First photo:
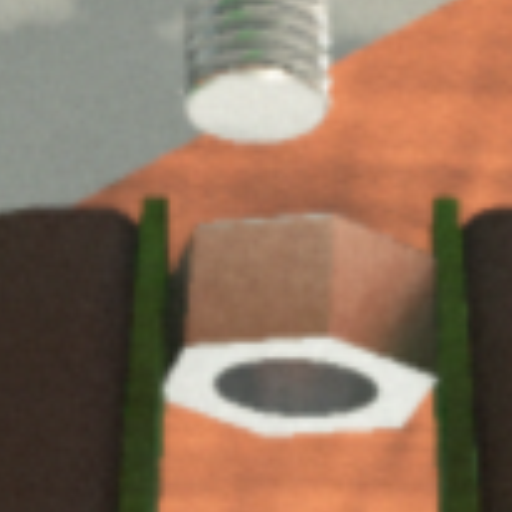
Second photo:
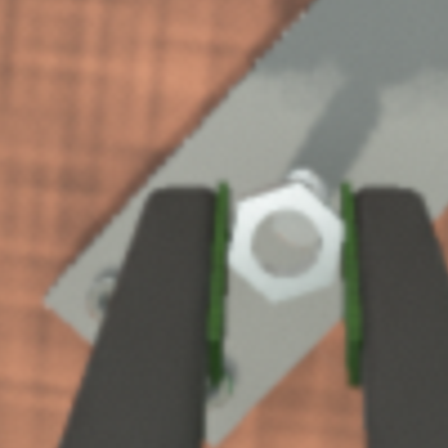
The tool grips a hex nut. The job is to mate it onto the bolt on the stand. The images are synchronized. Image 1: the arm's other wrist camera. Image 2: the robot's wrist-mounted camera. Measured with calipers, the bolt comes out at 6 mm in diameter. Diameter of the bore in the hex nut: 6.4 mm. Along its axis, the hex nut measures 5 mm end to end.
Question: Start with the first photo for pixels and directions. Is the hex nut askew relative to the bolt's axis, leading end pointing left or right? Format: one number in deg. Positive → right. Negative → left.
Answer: 3

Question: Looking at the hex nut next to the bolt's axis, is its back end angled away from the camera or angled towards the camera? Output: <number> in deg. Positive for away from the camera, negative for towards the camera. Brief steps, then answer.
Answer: If it were straight, the hex nut would be seen about 64° from end-on
It's seen about 67° from end-on
Its back end leans 67 - 64 = 3° away from the camera, so its leading end points towards the camera
So: 3

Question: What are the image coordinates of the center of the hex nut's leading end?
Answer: (303, 264)

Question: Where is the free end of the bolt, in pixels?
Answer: (256, 110)

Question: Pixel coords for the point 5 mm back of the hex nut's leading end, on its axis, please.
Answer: (296, 385)

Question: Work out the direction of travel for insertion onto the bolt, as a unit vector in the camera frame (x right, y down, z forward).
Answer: [-0.01, -0.85, 0.53]

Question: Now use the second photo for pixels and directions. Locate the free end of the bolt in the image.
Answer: (303, 219)

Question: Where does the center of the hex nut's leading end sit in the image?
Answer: (283, 234)

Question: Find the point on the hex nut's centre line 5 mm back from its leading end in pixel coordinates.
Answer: (286, 243)

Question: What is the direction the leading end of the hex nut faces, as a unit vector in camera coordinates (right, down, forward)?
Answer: [-0.08, -0.05, 1.00]

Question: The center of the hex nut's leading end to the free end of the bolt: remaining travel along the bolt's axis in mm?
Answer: 6.7 mm

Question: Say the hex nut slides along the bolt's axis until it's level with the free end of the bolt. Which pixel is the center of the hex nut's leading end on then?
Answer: (283, 218)

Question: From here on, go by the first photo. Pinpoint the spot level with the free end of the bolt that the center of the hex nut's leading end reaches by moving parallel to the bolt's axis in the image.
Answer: (303, 112)
